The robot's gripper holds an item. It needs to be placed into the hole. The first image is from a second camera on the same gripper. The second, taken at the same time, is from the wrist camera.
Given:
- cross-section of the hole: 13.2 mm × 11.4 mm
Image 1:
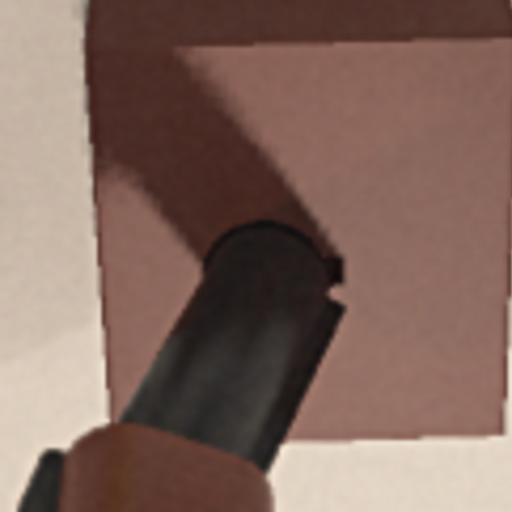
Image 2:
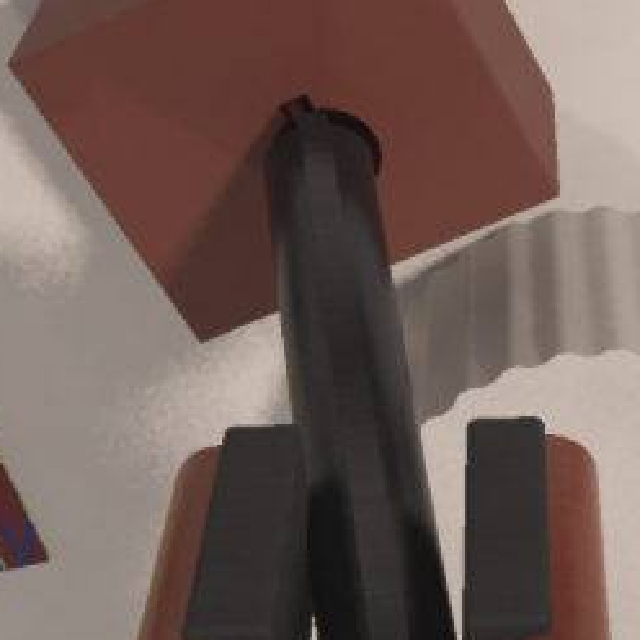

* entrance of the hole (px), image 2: [326, 156]
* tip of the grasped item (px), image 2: [317, 163]
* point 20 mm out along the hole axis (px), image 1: [268, 401]
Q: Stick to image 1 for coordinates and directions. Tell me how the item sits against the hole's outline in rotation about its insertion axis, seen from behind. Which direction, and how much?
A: Clockwise, 24.0 degrees
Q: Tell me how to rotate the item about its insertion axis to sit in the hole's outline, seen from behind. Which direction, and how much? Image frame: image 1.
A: Counterclockwise, 24.0 degrees
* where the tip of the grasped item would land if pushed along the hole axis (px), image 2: [318, 153]
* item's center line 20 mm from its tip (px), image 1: [199, 412]
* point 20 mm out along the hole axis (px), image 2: [308, 264]
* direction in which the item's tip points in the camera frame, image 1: [0.29, -0.48, 0.83]
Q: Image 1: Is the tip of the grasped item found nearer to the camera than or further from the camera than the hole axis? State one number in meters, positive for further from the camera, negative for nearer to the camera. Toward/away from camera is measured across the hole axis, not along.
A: -0.001
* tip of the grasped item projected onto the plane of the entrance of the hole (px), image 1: [270, 268]
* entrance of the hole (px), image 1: [263, 273]
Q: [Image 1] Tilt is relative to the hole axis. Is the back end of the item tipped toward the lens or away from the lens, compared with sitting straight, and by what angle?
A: Away from the lens, 2.1°
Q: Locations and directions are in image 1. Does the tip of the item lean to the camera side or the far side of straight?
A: It leans to the camera side, by 2.1°.
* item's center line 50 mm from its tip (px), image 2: [380, 596]
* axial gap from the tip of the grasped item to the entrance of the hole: 0.002 m
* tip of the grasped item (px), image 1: [271, 279]
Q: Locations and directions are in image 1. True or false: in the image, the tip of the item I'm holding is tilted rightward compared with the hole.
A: True
